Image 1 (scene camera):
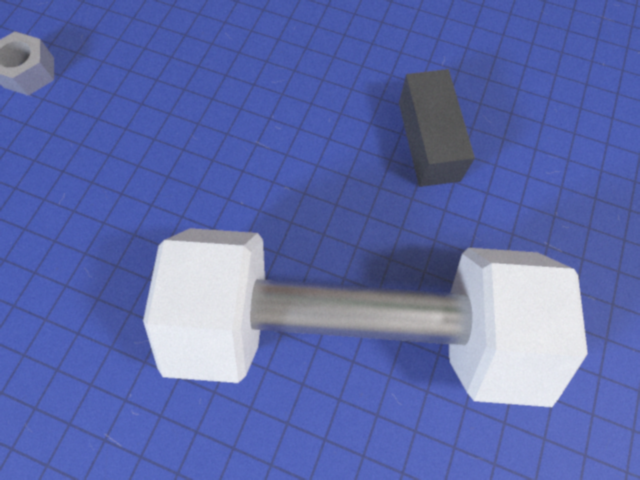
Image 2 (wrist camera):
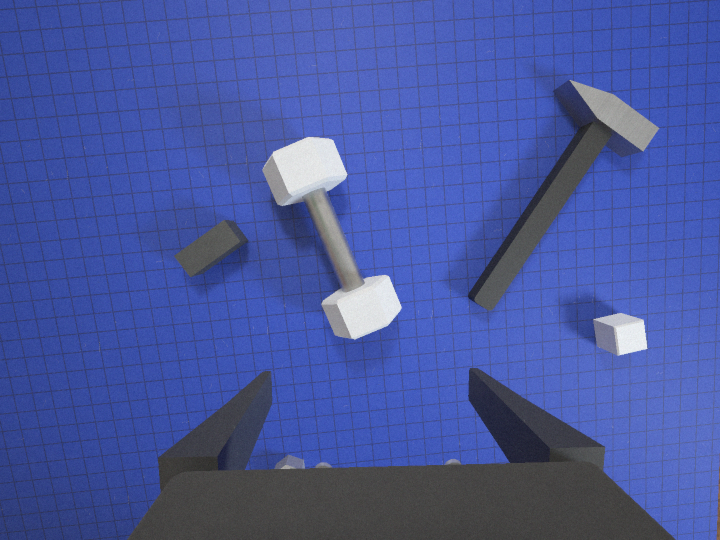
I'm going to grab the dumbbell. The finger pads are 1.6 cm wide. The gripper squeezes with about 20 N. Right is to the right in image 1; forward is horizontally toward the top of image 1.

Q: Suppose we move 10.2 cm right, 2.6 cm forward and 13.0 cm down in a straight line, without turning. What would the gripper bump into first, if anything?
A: Nothing
